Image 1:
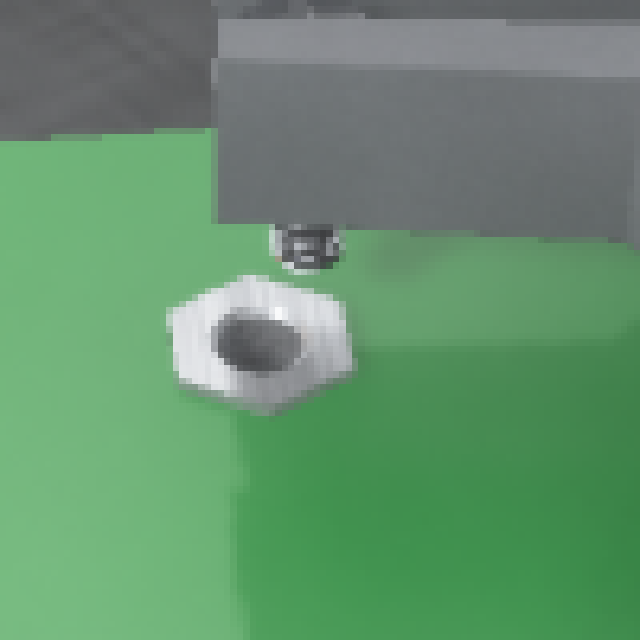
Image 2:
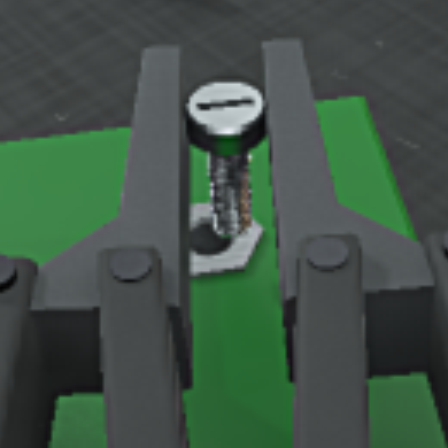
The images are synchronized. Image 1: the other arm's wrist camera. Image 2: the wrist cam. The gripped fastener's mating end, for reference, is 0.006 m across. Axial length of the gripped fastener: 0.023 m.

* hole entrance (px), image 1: [260, 339]
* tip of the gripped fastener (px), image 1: [308, 252]
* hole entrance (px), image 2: [209, 235]
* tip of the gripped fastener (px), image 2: [232, 224]
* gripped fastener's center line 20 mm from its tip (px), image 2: [226, 119]
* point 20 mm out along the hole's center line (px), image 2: [199, 140]
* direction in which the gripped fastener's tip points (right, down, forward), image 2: [-0.02, 0.84, 0.54]
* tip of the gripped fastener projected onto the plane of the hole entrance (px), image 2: [235, 252]
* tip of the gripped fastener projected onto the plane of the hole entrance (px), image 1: [306, 309]
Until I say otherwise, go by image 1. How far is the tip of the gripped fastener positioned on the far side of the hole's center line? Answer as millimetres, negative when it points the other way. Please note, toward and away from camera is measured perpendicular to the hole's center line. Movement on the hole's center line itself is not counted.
4.0
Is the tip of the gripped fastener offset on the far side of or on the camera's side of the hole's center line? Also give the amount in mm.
far side, 4.0 mm
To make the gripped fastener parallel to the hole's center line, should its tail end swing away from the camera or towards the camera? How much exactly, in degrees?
Unclear from this view: somewhere between 10.0° towards and 18.0° away. A closer look or another angle would help.
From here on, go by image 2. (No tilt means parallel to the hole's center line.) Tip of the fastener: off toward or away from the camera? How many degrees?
Toward, 2.3°
